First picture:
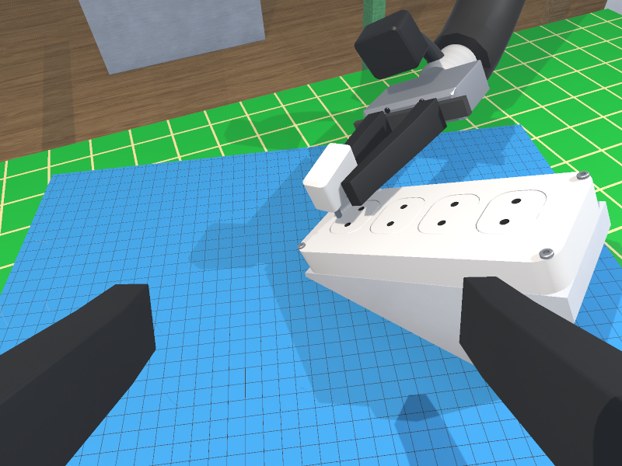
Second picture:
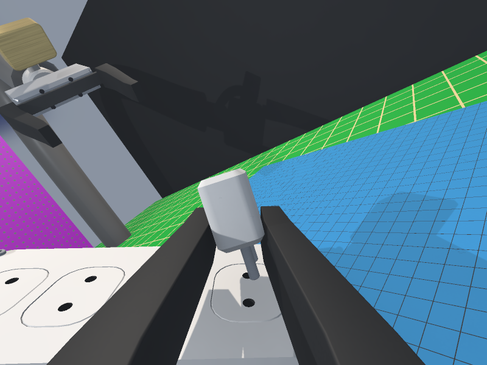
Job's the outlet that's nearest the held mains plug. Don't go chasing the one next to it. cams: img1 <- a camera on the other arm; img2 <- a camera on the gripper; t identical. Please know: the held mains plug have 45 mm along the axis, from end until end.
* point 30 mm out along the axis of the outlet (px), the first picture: [336, 182]
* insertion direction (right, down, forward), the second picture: [0.02, 0.97, 0.25]
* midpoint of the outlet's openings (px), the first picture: [354, 216]
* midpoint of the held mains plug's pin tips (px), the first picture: [345, 206]
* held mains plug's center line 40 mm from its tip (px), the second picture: [226, 184]
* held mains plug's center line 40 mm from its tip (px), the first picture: [328, 167]
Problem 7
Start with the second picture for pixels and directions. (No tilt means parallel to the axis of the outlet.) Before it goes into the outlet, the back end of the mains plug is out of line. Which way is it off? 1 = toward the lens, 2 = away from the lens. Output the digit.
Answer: 2
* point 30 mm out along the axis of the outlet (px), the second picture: [247, 227]
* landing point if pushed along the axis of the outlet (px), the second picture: [254, 287]
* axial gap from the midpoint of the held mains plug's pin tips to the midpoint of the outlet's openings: 9.5 mm
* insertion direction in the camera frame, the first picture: [0.46, 0.78, 0.44]
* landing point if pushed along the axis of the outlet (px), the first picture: [351, 217]
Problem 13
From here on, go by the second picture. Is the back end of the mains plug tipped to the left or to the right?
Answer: left
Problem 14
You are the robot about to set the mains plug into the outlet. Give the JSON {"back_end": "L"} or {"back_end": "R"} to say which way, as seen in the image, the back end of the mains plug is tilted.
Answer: {"back_end": "L"}
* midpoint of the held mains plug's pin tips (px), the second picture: [254, 268]
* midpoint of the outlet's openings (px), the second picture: [248, 288]
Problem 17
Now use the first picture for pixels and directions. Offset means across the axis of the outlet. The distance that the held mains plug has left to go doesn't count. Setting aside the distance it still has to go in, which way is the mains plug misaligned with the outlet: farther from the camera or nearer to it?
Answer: Farther
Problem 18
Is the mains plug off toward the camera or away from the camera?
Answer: away from the camera
